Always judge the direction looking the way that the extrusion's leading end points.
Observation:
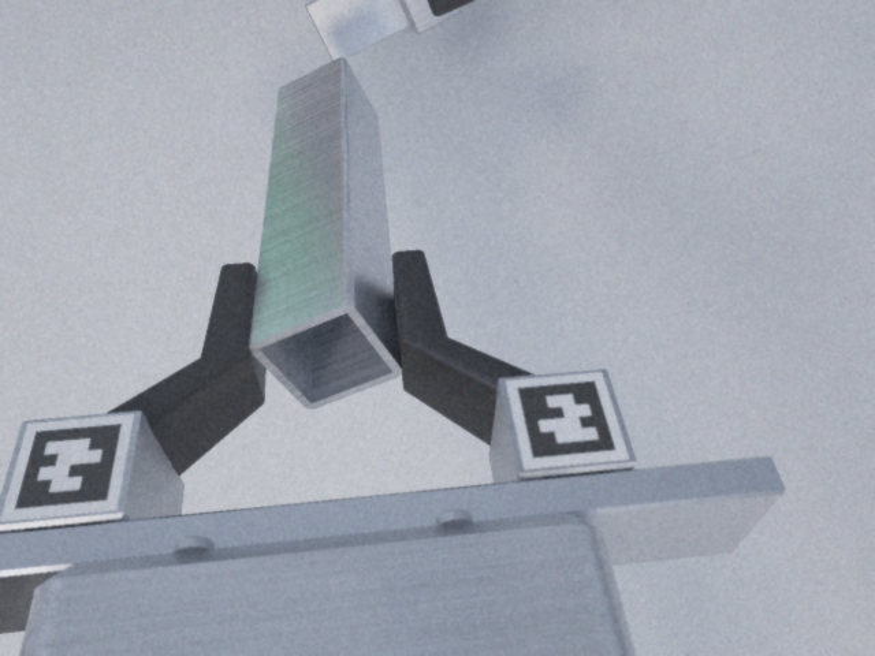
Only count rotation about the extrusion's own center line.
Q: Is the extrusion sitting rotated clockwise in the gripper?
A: No
